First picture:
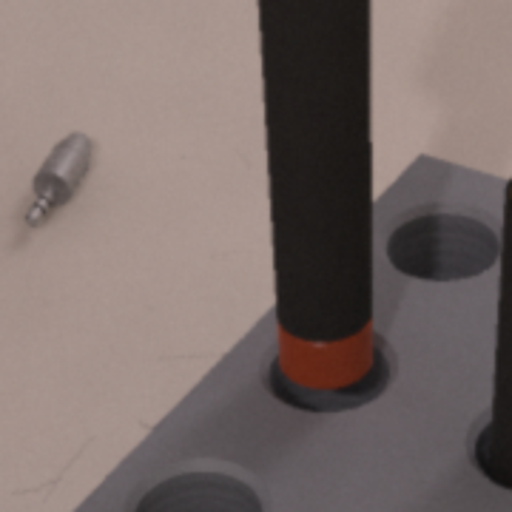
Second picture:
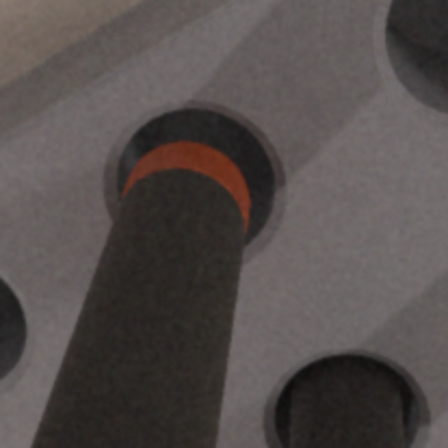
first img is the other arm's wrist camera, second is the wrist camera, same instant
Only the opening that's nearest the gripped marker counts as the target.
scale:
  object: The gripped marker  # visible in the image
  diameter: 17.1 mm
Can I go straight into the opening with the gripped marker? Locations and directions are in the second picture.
Yes. It's lined up and straight, so slide it straight in.
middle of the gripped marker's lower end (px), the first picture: (326, 362)
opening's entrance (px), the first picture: (328, 365)
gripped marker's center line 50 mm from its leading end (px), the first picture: (318, 118)
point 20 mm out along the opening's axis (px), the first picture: (325, 276)
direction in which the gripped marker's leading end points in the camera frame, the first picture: [0.07, 0.65, 0.76]
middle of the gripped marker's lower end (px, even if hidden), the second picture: (188, 199)
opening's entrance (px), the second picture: (195, 190)
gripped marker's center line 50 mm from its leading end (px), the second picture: (147, 364)
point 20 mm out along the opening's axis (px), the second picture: (181, 245)
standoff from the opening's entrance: 2 mm
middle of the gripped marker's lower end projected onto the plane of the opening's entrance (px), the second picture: (189, 195)
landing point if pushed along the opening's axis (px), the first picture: (326, 369)
